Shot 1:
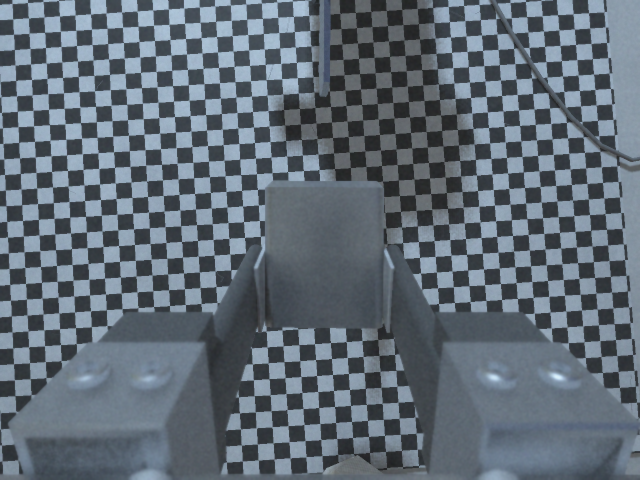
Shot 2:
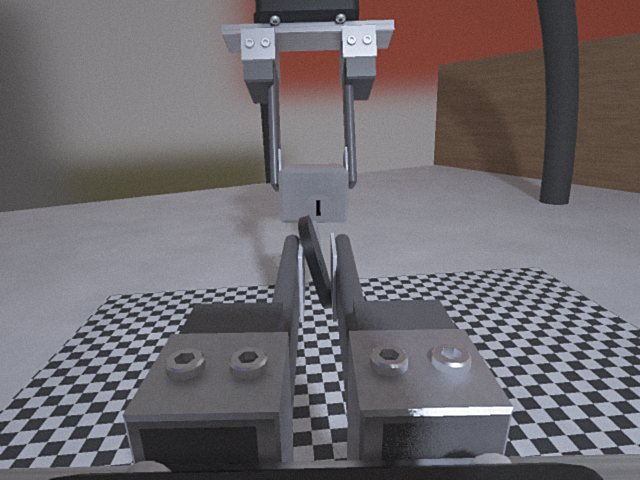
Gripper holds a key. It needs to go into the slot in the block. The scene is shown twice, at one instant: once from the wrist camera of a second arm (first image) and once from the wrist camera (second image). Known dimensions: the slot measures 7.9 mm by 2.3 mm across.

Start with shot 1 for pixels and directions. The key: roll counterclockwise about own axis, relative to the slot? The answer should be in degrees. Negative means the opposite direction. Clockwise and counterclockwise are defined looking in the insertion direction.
16
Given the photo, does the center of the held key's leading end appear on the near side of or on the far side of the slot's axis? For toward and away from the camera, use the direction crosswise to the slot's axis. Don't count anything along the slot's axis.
far side
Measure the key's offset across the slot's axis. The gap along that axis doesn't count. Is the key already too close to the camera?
No
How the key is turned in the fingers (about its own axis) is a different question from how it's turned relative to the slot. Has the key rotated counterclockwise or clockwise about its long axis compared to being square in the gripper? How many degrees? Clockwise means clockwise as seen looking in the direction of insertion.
16° counterclockwise
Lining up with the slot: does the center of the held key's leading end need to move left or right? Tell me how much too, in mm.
1.3 mm left
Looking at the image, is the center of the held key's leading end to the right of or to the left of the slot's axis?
right
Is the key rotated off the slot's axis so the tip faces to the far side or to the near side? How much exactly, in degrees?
0°
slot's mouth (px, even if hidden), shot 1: (319, 186)
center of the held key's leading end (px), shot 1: (323, 95)
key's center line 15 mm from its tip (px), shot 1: (324, 48)
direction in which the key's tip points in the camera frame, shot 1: [-0.01, 1.00, 0.04]
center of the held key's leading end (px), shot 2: (316, 228)
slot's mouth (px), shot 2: (318, 207)
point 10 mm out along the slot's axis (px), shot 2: (318, 211)
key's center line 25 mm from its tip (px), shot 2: (316, 243)
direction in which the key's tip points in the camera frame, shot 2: [-0.02, -0.25, 0.97]
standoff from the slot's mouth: 30.0 mm
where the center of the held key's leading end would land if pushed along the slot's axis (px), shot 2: (316, 215)
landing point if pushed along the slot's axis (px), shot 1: (323, 188)
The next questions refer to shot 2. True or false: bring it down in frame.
False
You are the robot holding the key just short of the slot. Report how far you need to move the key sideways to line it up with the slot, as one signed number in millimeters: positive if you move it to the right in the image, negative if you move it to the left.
+1.1 mm
